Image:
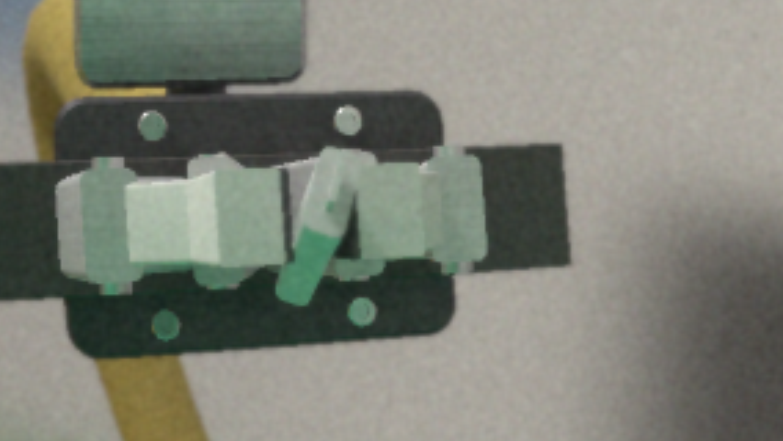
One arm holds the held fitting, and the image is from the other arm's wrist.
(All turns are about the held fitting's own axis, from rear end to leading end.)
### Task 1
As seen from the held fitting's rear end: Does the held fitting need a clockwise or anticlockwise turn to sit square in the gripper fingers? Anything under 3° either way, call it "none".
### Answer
clockwise
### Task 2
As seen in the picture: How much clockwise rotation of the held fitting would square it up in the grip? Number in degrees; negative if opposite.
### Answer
-21
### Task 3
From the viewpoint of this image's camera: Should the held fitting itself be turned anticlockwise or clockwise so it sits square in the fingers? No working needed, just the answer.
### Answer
anticlockwise
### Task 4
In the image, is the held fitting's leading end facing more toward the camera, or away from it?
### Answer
toward
